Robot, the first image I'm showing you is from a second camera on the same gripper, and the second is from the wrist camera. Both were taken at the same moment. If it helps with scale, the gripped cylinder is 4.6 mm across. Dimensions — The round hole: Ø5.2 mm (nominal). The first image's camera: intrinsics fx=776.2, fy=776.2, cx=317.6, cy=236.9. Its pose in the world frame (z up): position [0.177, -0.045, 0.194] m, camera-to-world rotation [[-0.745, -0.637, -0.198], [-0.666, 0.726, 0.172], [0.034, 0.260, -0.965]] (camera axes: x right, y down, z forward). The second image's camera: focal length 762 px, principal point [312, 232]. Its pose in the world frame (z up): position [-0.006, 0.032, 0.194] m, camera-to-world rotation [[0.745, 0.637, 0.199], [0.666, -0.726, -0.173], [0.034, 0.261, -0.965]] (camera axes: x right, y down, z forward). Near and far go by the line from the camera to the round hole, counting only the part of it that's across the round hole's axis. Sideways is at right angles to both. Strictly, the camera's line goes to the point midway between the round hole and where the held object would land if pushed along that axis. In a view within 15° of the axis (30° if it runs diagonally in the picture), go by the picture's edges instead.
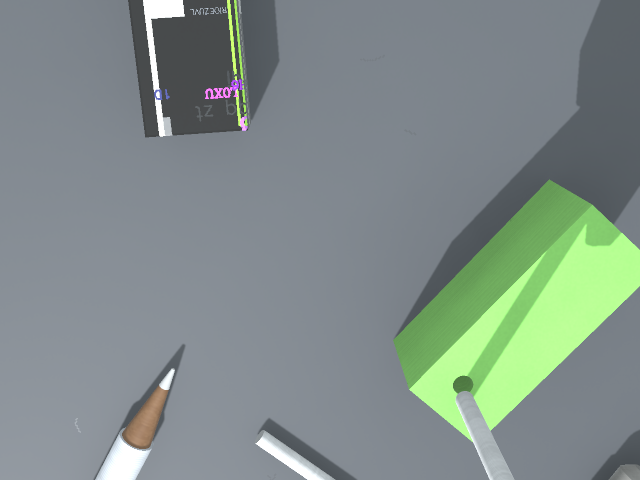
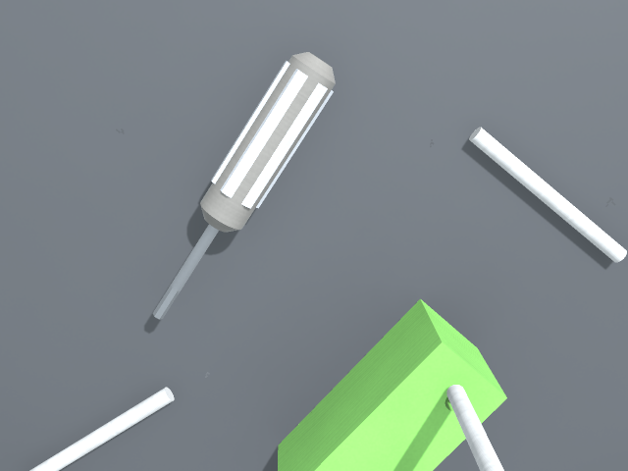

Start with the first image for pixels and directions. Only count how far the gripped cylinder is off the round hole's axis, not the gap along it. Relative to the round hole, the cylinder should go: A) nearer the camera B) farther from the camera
A
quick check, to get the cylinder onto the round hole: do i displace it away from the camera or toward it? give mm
toward the camera, 3.1 mm
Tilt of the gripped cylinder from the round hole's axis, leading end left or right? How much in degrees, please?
0°
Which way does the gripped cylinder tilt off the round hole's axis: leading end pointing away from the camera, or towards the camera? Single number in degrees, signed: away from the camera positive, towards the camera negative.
0
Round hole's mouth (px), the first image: [463, 385]
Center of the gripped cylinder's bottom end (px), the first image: [464, 399]
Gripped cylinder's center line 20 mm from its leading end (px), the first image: [483, 440]
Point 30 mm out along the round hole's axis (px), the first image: [493, 447]
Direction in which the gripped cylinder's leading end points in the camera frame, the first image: [-0.03, -0.26, 0.96]
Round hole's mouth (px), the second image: [455, 402]
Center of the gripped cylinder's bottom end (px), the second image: [455, 392]
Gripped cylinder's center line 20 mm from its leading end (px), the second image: [474, 433]
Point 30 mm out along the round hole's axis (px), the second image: [484, 467]
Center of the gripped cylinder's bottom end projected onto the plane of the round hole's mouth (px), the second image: [454, 390]
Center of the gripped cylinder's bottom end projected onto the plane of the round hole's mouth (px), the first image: [463, 397]
